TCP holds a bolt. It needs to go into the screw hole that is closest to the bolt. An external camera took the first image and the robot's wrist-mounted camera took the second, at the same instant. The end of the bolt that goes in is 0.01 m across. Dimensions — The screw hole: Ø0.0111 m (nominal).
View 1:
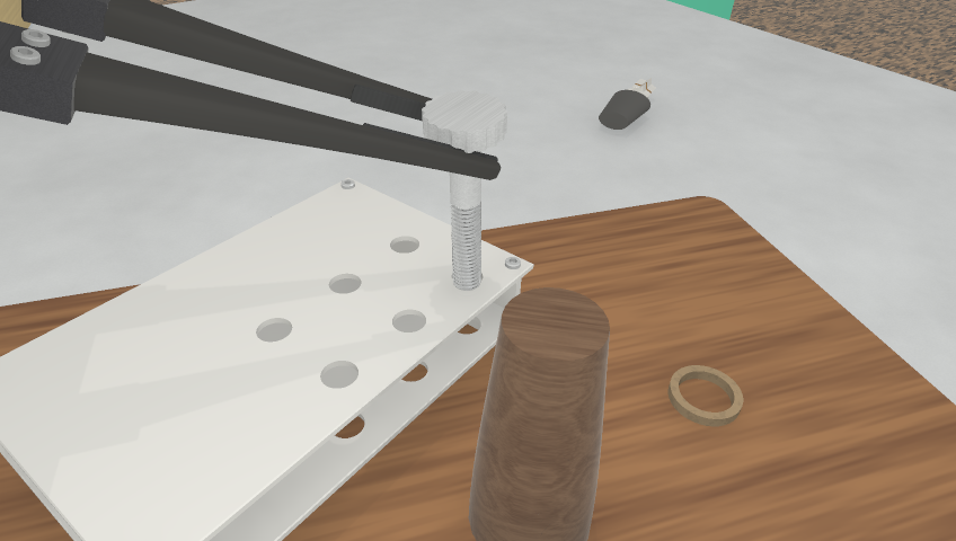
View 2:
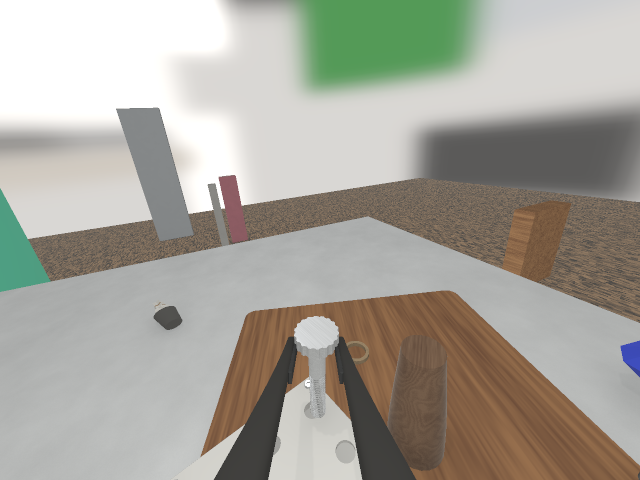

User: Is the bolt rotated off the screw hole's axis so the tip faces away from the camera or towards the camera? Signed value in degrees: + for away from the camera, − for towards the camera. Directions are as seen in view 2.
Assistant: 3
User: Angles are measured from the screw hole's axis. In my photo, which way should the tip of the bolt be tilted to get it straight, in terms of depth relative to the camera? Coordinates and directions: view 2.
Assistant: Toward the camera
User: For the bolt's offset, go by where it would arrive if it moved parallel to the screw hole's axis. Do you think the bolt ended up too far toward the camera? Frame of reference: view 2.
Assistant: Yes
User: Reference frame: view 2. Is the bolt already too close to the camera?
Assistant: Yes
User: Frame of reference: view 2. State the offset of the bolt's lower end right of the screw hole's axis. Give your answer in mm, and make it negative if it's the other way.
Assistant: 3.4
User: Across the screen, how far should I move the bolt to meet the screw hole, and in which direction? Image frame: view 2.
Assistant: 3.4 mm to the left
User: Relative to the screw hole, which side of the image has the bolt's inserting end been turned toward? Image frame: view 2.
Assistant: Left
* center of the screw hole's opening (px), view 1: (467, 276)
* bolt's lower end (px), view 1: (467, 281)
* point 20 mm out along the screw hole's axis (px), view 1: (468, 229)
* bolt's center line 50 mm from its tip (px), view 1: (465, 159)
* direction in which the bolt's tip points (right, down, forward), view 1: [0.00, 0.74, 0.67]
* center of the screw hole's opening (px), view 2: (312, 409)
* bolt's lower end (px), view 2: (318, 410)
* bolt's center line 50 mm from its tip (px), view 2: (316, 353)
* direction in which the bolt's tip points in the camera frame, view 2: [0.01, 0.92, 0.40]
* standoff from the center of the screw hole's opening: 0.5 mm
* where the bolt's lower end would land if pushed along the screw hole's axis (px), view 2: (318, 411)
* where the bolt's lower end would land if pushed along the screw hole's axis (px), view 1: (467, 282)
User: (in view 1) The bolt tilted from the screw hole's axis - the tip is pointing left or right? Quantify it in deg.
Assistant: right, 1 degree
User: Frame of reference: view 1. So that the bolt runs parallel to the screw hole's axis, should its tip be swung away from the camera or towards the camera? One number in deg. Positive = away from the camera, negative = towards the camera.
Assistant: -4
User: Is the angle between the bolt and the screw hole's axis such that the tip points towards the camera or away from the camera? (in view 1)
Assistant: away
